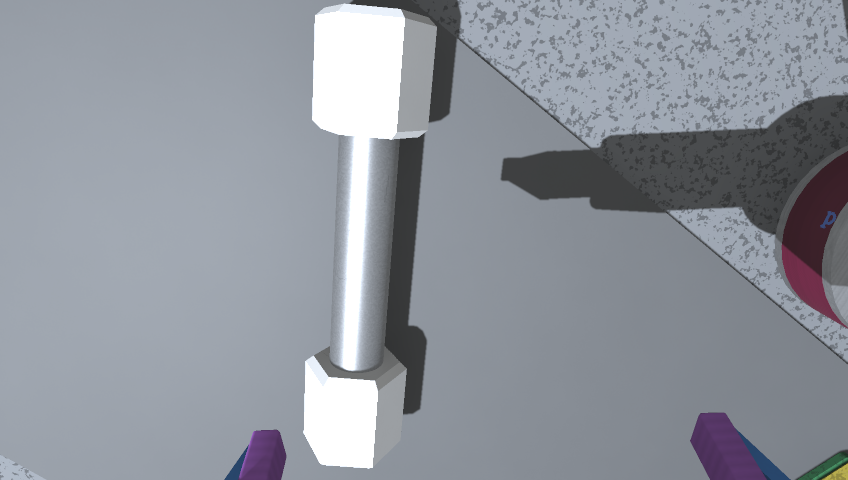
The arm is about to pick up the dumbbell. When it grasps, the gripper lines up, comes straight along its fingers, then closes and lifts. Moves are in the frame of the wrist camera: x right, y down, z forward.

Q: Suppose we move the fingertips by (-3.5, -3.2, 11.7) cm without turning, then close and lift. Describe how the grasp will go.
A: It's held firmly, and lifts cleanly.

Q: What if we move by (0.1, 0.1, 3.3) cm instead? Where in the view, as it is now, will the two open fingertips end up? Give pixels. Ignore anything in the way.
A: (320, 398) and (633, 385)

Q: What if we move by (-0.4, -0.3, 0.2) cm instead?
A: (266, 425) and (667, 409)

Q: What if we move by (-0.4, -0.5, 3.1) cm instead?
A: (301, 377) and (619, 365)

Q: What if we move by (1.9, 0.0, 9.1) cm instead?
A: (397, 350) and (620, 341)
